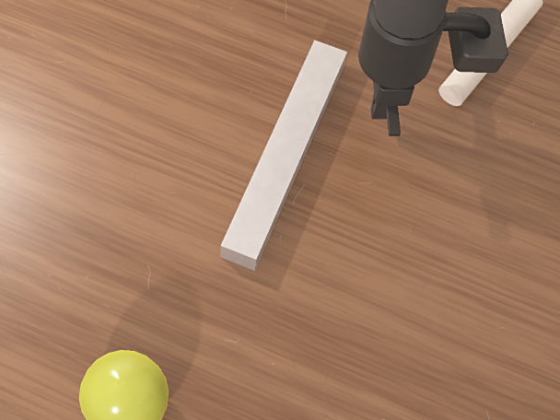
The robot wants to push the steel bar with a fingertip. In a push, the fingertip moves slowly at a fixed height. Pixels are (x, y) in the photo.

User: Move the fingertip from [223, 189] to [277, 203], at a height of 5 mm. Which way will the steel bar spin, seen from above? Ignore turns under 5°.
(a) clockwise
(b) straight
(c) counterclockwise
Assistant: c
